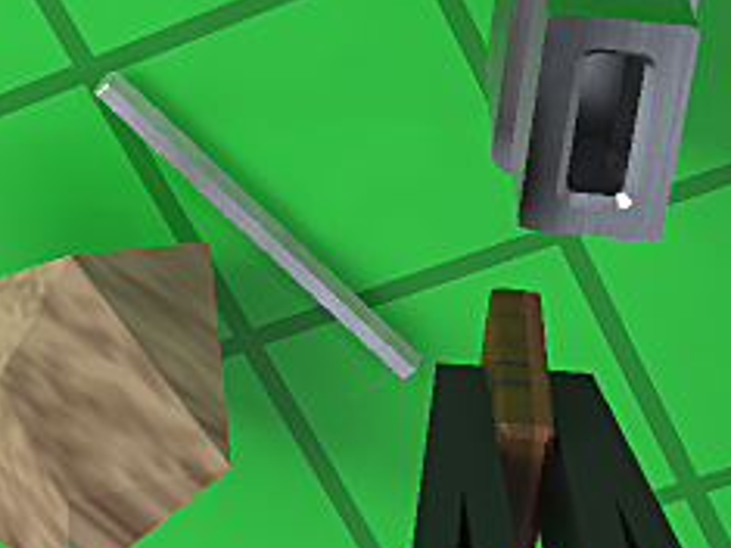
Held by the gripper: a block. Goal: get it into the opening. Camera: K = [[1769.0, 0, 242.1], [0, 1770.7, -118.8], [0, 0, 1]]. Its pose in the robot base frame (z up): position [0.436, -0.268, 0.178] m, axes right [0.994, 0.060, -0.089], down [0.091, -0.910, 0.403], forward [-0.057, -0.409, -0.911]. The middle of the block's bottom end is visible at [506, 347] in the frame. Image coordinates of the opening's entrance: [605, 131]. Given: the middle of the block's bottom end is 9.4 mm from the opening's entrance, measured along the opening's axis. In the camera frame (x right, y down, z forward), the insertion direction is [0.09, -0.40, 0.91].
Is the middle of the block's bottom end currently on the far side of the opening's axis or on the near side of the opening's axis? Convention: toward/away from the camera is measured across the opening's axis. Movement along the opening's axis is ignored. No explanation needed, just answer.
far side

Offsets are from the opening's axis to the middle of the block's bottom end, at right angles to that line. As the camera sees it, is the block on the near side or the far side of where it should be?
the far side

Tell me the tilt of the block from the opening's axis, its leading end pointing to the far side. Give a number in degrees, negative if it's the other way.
0

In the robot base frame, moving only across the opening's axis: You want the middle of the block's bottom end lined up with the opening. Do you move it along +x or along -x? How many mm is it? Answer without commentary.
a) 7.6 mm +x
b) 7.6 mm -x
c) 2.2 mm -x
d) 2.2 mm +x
a

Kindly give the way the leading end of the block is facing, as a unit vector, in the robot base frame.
[0.00, 0.00, -1.00]

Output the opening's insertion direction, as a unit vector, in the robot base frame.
[0.00, 0.00, -1.00]

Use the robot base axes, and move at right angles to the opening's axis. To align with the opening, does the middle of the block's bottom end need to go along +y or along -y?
+y

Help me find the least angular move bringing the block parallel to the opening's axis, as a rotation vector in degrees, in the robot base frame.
[0, 0, 0]

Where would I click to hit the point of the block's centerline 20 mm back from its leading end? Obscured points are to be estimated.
[517, 498]

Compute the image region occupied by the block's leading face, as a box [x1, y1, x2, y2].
[481, 288, 532, 404]

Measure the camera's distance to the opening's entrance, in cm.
17.4 cm

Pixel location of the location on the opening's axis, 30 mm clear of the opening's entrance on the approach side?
[642, 330]

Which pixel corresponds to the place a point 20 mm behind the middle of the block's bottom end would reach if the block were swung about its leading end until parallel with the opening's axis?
[517, 498]

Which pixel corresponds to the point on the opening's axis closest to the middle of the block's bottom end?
[616, 186]
